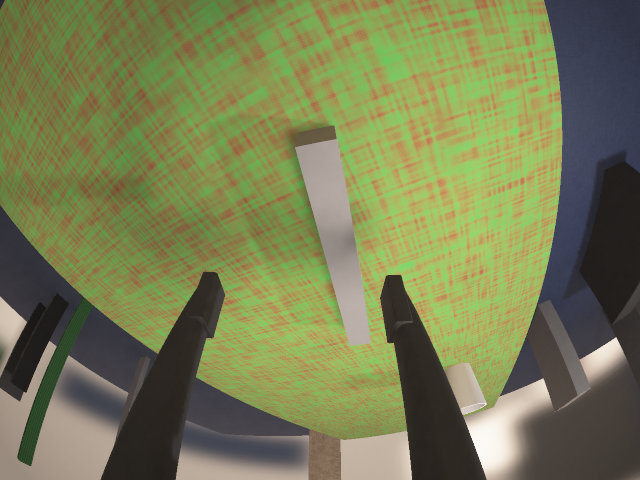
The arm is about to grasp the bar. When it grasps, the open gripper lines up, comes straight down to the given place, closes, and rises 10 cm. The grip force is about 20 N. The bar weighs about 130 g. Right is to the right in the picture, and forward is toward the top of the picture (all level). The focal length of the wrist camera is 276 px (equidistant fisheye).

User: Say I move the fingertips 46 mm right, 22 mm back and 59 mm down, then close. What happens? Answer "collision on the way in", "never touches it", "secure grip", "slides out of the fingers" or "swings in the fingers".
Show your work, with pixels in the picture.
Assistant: Open fingertips: [307, 245] and [422, 246]
Their height above the table: 17 mm
Way in: clear.
The fingers overlap it by 10 mm from their tips.
Width at the pads: 24 mm
Once gripped, the pads press on it about 5° from head-on.
Weight: about 130 g
Center of mass: [345, 266], 27 mm horizontally from the middle of where it's gripped
The pads can hold that.
Answer: secure grip

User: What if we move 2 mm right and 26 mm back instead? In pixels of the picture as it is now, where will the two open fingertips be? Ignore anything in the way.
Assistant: [234, 311] and [378, 314]

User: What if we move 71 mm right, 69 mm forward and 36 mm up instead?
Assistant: [373, 224] and [580, 231]
